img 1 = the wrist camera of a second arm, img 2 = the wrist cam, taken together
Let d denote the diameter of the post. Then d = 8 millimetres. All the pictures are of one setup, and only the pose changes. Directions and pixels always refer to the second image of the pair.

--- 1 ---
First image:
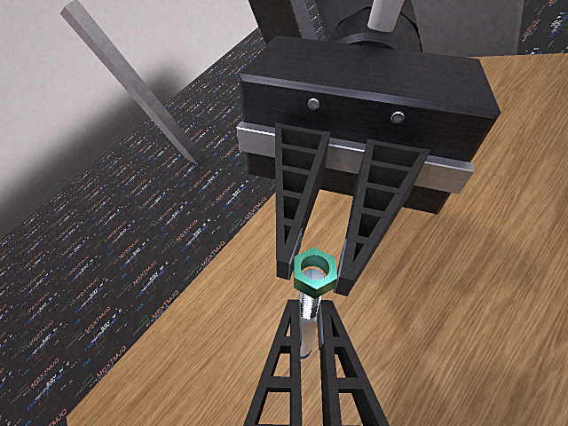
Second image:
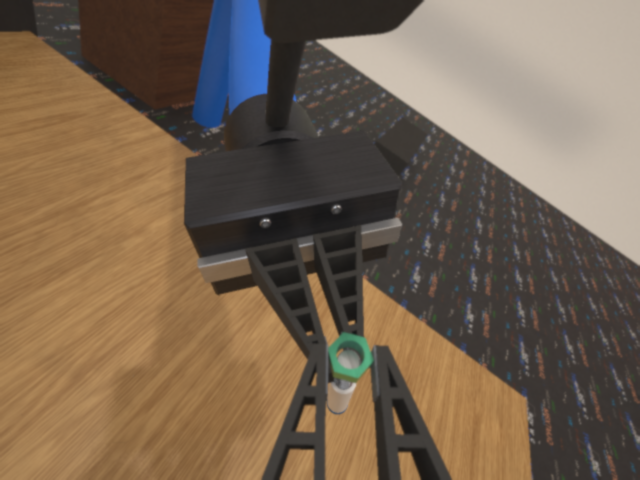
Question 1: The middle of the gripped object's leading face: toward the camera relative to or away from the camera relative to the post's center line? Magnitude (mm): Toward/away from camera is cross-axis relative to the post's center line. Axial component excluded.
0.0 mm
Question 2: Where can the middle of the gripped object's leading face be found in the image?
(348, 360)
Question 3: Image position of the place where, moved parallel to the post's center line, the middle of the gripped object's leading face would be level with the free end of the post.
(348, 361)
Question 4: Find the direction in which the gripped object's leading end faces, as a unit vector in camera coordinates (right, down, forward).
[-0.01, 0.60, 0.80]
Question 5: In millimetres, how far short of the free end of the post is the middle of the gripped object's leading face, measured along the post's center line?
0.4 mm

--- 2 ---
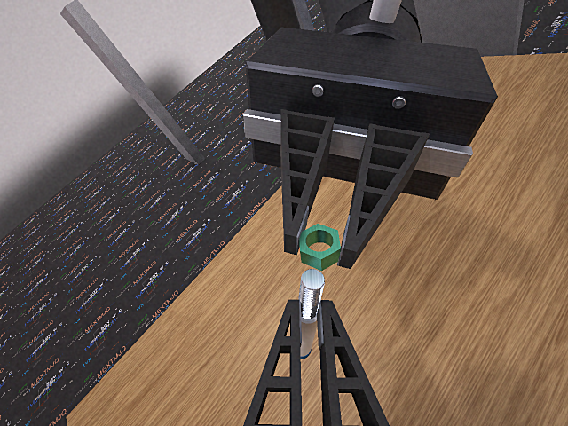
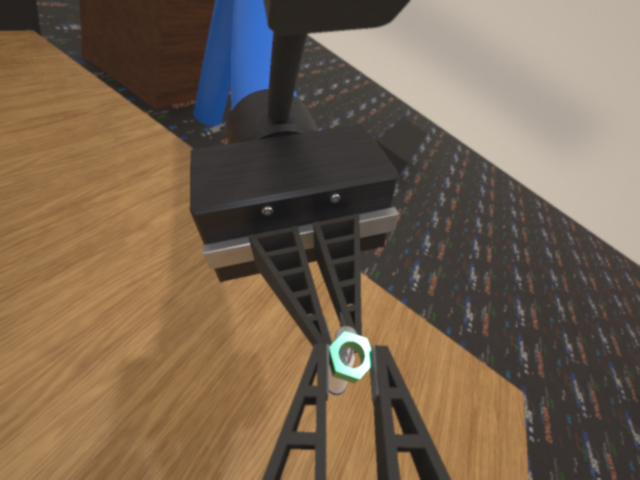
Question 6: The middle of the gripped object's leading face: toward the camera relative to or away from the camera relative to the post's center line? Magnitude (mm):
Toward, 8.8 mm
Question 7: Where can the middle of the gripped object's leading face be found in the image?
(347, 360)
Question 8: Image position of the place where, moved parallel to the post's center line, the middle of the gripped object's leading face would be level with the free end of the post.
(346, 362)
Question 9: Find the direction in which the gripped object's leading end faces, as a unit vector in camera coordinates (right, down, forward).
[-0.15, 0.60, 0.79]
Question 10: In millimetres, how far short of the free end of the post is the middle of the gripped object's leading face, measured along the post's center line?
2.1 mm
